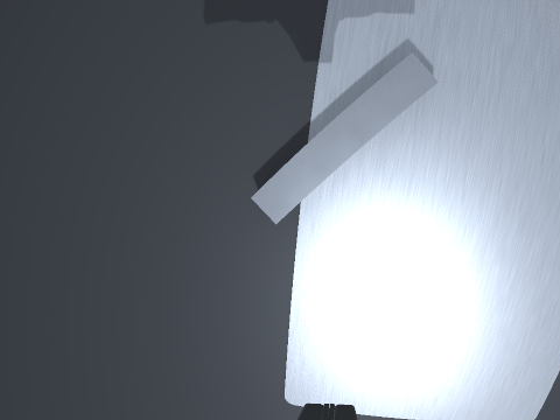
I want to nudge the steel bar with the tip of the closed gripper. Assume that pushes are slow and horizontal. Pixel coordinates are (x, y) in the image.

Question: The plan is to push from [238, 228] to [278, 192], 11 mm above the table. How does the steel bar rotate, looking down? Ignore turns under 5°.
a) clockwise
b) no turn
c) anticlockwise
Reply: b
